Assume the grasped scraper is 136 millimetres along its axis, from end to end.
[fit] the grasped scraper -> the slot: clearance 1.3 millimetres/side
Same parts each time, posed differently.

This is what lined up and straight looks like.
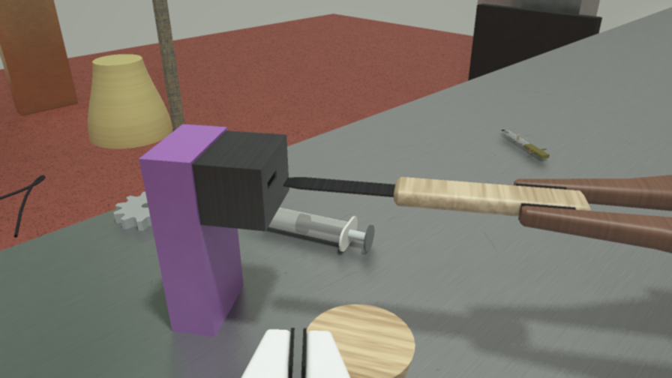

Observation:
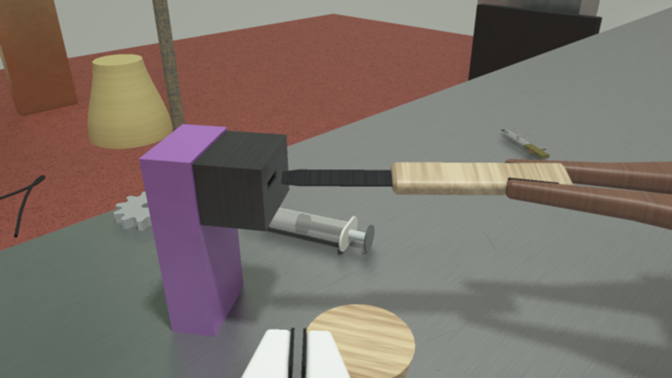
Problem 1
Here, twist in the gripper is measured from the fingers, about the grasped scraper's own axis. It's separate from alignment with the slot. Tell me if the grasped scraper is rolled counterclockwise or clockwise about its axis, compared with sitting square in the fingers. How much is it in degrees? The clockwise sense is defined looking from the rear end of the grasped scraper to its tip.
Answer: 20 degrees counterclockwise

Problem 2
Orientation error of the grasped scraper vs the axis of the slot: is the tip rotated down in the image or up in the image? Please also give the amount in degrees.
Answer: 4 degrees down

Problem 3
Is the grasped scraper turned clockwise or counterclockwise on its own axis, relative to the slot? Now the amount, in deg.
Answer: 15 degrees counterclockwise
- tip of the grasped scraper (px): x=281, y=177
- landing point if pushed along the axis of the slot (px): x=272, y=176

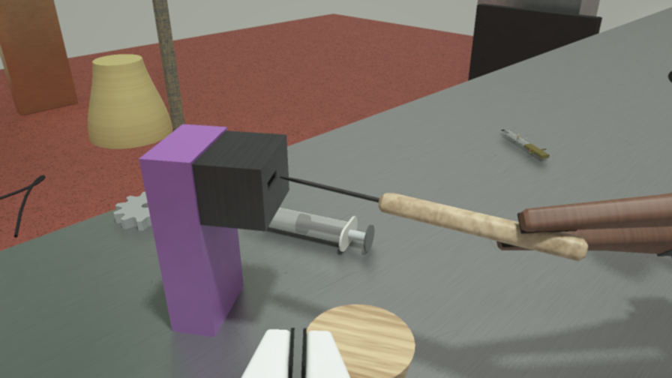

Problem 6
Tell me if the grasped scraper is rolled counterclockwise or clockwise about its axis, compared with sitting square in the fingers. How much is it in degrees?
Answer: 28 degrees counterclockwise

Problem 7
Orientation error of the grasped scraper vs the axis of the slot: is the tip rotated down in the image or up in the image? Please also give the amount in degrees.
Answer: 8 degrees up

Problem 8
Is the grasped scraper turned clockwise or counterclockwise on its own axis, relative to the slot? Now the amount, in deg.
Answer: 25 degrees clockwise
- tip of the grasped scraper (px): x=284, y=177
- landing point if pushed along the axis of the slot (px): x=274, y=176

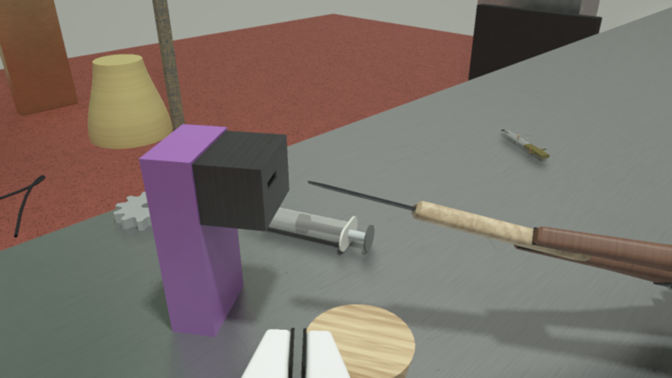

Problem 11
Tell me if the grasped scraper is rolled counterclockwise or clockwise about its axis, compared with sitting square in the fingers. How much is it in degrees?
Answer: 6 degrees counterclockwise

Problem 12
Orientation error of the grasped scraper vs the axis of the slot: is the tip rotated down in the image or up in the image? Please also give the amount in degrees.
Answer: 10 degrees up

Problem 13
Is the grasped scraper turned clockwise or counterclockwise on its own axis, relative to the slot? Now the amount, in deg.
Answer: 34 degrees clockwise
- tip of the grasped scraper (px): x=308, y=182
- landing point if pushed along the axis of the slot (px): x=274, y=179

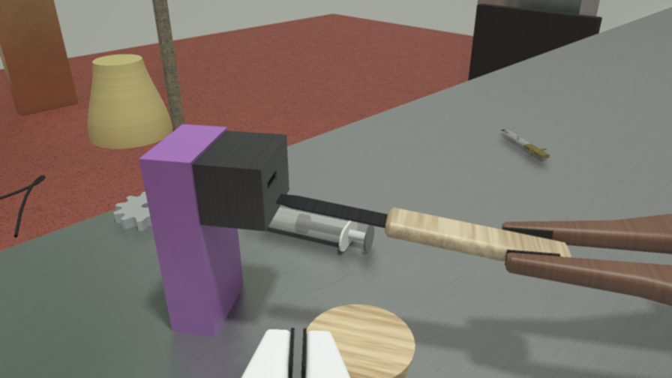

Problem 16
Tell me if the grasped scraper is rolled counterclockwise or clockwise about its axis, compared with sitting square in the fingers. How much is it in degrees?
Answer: 0 degrees

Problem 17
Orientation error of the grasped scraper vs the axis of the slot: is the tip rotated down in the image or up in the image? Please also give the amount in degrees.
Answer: 7 degrees up

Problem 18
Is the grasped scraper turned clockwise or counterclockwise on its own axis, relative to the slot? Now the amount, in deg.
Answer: 0 degrees
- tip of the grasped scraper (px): x=278, y=198
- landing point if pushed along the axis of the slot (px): x=269, y=197

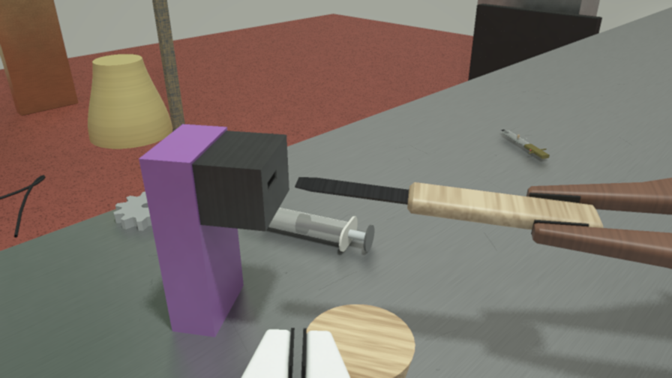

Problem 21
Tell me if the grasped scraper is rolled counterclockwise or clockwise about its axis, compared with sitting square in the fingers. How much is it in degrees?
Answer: 5 degrees clockwise

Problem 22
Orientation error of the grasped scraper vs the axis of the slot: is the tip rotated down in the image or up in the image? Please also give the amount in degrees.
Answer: 3 degrees up

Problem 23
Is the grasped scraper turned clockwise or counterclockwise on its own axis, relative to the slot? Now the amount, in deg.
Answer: 5 degrees counterclockwise
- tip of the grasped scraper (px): x=296, y=182
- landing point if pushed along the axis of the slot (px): x=270, y=180

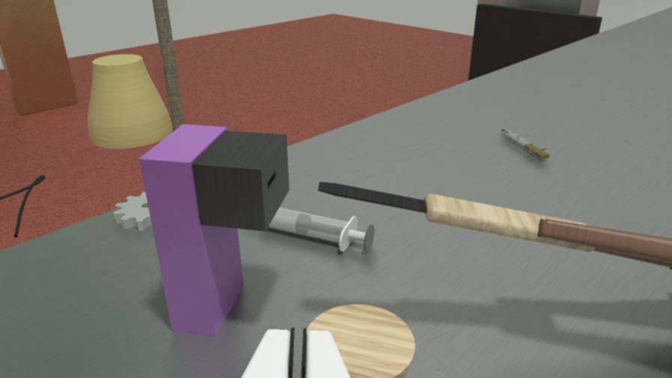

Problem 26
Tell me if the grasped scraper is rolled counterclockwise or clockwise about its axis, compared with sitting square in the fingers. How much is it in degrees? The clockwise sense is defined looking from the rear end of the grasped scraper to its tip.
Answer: 31 degrees counterclockwise

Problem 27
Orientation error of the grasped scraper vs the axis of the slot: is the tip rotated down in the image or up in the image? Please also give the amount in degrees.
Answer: 6 degrees up

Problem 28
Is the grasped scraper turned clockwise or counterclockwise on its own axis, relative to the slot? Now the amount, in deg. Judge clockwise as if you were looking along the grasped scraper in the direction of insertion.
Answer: 1 degree clockwise
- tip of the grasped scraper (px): x=318, y=186
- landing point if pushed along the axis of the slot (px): x=273, y=182

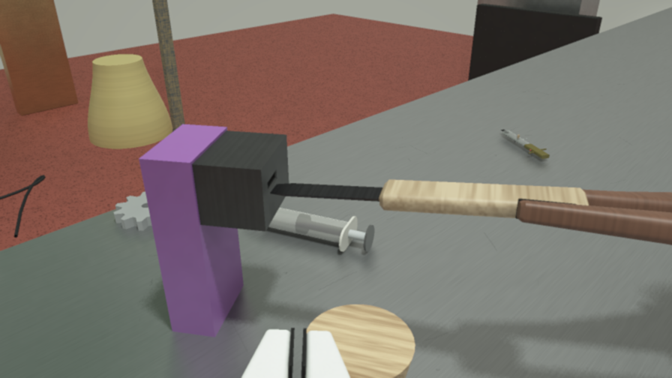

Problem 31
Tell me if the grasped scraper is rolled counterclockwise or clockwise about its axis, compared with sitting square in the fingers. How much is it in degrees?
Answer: 17 degrees counterclockwise

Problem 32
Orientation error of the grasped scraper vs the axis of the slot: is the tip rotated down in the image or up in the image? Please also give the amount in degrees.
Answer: 2 degrees down

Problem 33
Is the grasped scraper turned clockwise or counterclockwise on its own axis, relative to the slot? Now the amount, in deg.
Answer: 2 degrees counterclockwise
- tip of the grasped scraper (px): x=273, y=188
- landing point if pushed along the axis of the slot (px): x=269, y=188
